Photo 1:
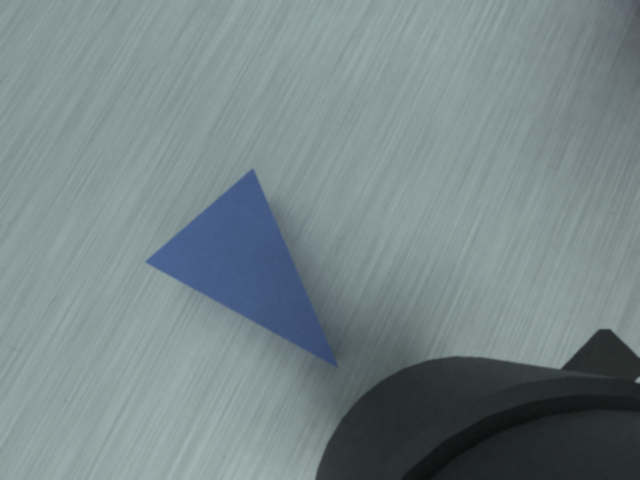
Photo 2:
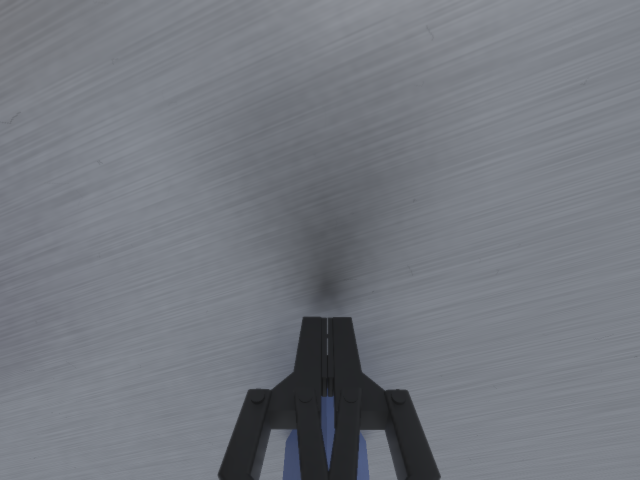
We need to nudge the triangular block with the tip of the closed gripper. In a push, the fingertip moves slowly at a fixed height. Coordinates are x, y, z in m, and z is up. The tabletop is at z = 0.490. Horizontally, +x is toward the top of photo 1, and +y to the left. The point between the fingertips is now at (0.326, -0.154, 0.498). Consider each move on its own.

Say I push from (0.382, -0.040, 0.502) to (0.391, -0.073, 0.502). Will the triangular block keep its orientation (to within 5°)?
No

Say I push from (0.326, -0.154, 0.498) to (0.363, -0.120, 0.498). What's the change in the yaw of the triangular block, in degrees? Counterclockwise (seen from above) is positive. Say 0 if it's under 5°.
0

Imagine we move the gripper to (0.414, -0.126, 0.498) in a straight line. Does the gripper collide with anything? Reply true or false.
true

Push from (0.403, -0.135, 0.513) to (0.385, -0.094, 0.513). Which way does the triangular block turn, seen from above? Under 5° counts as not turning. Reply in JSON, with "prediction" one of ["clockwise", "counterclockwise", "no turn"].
{"prediction": "clockwise"}

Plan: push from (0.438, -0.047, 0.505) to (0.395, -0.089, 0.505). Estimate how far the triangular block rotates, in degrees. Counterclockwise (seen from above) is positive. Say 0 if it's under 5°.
0

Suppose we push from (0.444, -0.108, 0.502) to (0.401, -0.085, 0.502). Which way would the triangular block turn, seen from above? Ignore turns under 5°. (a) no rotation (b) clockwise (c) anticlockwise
c

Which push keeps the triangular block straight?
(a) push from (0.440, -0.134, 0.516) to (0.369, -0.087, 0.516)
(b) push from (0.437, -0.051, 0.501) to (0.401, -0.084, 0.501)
(b)

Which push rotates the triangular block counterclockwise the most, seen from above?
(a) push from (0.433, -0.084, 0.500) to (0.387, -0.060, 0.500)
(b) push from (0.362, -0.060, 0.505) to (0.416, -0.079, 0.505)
(a)

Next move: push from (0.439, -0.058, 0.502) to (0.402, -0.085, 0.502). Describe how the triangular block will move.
It slides along with almost no turn.
